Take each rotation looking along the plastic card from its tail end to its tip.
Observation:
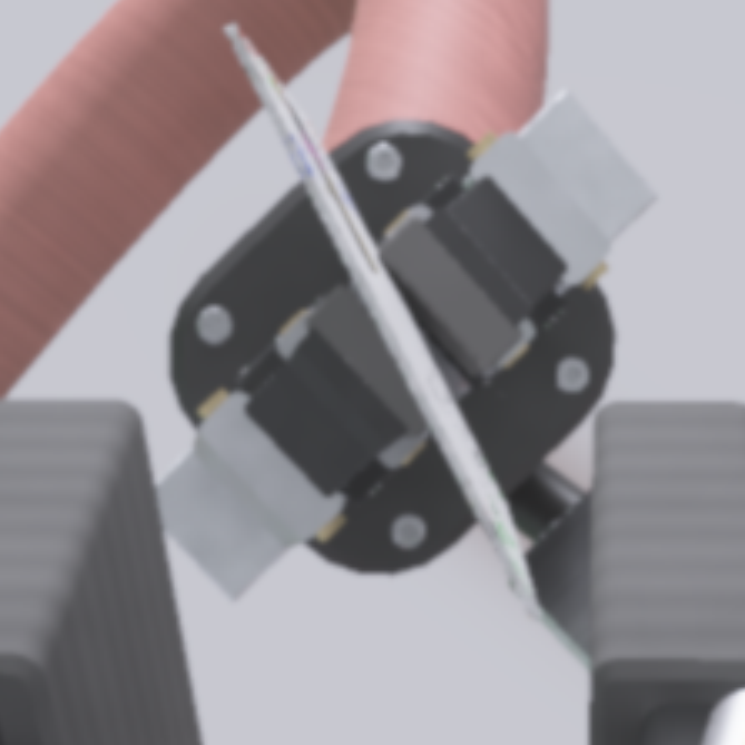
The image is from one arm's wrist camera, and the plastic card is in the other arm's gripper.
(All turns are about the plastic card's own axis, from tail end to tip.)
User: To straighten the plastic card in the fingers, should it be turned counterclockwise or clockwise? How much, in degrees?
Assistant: Clockwise, 15°
